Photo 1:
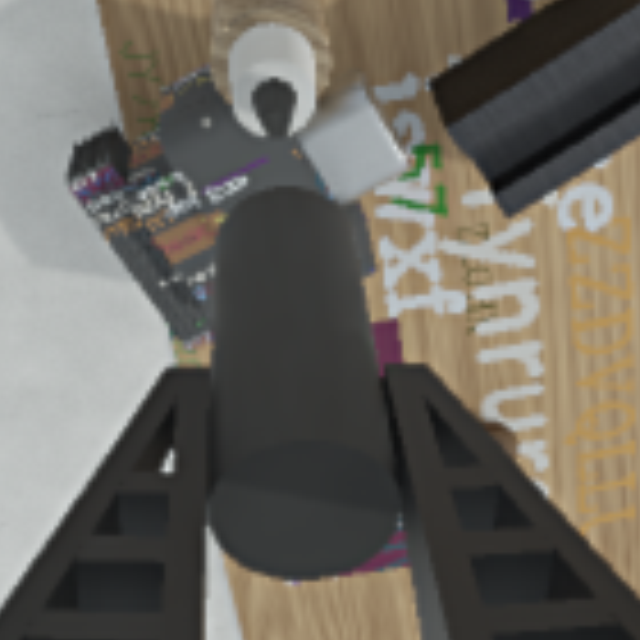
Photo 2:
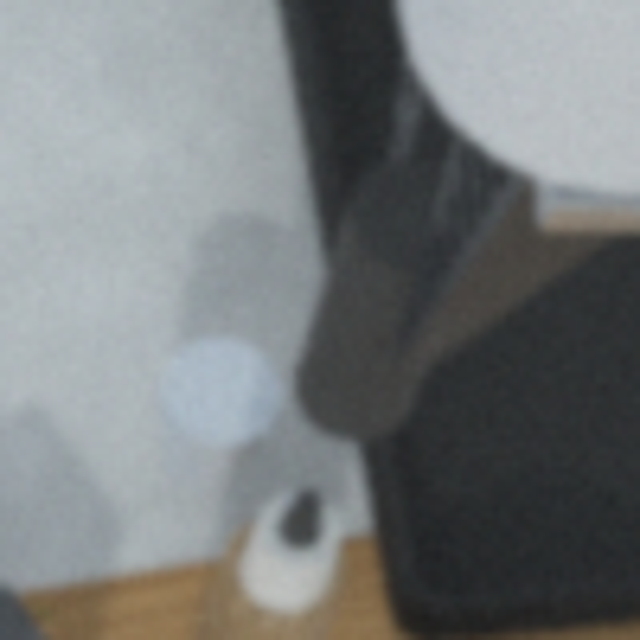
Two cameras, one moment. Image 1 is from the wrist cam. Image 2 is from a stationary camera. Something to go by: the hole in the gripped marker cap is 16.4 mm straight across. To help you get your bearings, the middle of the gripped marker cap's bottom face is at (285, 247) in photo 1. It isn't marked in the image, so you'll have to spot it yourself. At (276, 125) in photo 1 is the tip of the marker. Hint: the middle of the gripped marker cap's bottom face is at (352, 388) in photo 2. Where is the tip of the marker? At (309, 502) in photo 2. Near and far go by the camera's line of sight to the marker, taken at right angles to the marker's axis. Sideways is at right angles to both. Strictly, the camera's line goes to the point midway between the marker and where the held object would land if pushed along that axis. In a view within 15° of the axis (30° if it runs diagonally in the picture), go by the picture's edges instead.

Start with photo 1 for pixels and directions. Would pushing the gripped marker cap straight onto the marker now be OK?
Yes. It's lined up and straight, so slide it straight on.
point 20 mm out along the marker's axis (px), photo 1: (281, 182)
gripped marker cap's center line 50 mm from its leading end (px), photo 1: (304, 502)
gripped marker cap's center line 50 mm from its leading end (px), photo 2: (412, 221)
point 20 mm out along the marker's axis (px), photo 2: (329, 446)
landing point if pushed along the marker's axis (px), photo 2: (311, 500)
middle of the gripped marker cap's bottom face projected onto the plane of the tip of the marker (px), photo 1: (275, 123)
